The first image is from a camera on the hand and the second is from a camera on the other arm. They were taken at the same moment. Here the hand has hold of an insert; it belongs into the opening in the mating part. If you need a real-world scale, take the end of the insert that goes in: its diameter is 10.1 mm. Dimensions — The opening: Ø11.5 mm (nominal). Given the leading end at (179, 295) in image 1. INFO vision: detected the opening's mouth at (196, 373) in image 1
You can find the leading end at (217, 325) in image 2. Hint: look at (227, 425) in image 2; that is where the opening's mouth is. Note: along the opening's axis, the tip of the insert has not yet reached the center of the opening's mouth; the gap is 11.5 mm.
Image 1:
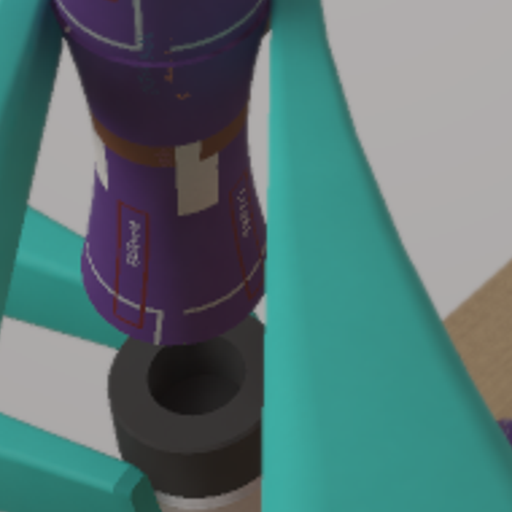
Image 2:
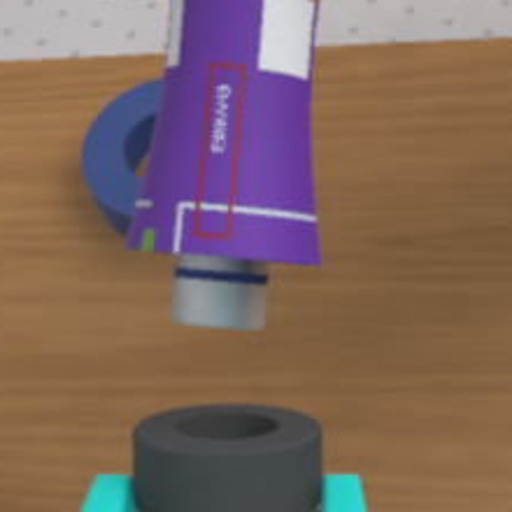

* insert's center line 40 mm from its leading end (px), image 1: (167, 67)
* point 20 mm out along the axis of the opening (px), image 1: (177, 252)
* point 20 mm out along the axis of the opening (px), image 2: (224, 245)
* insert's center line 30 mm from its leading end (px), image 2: (240, 46)
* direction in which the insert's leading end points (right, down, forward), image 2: [-0.09, 1.00, 0.03]
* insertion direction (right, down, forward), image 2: [0.00, 0.98, 0.19]
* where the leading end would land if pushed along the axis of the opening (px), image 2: (218, 429)
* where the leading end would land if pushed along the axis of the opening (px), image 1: (190, 363)

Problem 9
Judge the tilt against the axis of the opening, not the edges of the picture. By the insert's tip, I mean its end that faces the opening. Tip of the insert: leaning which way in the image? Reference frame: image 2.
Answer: Left

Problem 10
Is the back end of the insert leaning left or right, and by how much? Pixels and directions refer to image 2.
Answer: Right, 6°

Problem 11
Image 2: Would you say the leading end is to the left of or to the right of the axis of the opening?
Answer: left

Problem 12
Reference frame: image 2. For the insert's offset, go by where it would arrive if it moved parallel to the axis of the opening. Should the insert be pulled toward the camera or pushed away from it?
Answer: pushed

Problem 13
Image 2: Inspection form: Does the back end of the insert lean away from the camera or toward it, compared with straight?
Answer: The back end leans 9° away from the camera.

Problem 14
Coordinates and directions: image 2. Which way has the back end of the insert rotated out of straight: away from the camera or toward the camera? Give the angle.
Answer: Away from the camera, 9°

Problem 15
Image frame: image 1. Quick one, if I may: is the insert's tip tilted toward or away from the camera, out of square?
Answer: Away

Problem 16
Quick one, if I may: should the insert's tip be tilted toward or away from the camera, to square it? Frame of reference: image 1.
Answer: Toward
